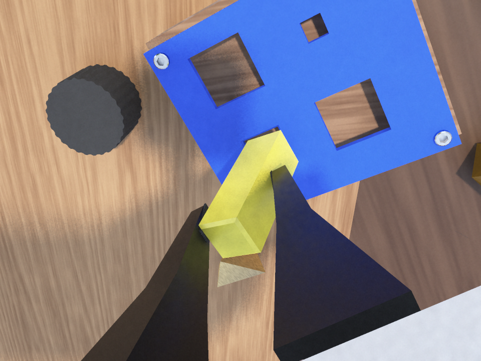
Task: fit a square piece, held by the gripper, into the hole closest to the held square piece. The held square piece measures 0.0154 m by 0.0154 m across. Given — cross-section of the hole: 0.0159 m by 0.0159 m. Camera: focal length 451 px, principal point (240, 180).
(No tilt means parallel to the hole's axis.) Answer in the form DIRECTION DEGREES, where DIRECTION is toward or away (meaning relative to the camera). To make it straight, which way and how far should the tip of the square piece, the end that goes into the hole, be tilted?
away 13
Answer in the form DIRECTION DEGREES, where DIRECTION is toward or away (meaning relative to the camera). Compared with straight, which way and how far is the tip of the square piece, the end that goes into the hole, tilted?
toward 13
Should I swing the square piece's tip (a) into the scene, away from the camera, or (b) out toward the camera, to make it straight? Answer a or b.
a
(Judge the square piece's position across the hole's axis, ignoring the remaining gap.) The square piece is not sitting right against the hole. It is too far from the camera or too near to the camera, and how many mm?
Too near to the camera, by 3.5 mm.
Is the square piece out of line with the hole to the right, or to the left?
right
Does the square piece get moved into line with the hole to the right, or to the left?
left
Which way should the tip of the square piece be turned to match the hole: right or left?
Left
